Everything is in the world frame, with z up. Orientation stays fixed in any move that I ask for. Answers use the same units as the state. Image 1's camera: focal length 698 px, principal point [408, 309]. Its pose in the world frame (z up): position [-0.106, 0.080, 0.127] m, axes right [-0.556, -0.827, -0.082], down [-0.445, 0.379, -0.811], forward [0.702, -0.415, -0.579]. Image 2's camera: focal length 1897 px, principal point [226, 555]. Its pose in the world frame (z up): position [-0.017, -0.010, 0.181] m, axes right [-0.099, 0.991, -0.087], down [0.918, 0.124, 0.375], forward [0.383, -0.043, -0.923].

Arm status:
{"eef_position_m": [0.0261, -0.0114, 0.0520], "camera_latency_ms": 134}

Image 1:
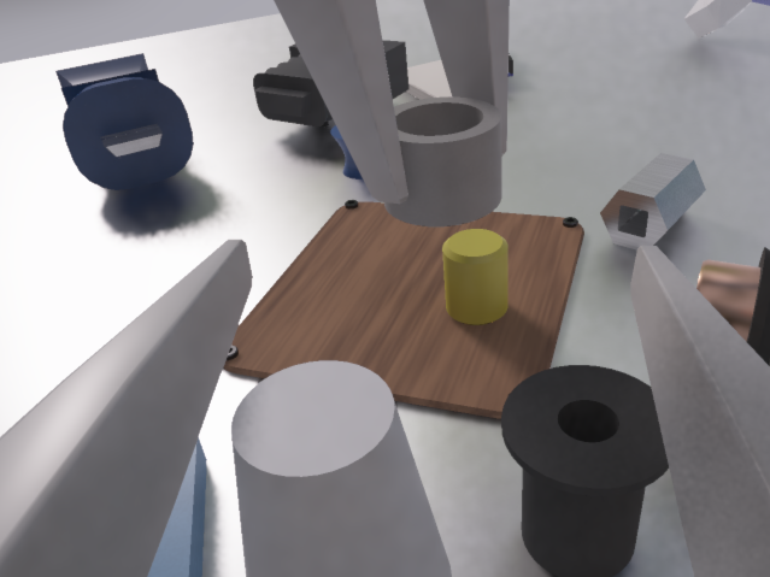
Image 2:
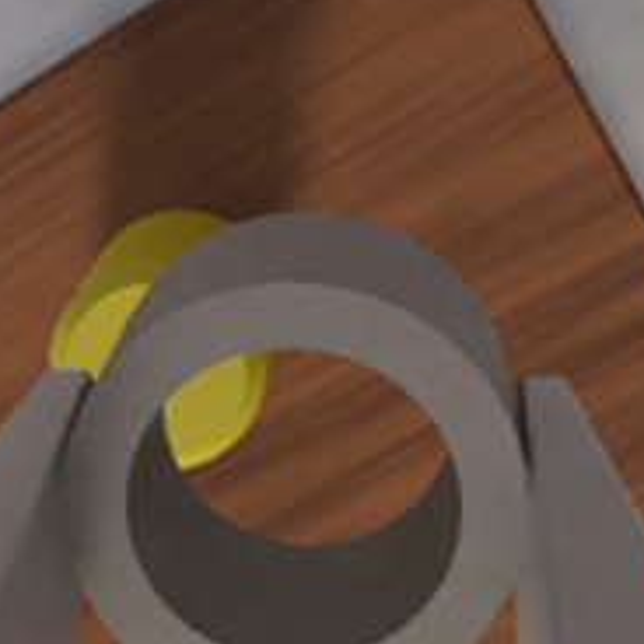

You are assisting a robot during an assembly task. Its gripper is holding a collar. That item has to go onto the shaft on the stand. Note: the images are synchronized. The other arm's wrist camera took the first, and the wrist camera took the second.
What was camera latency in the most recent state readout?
134 ms
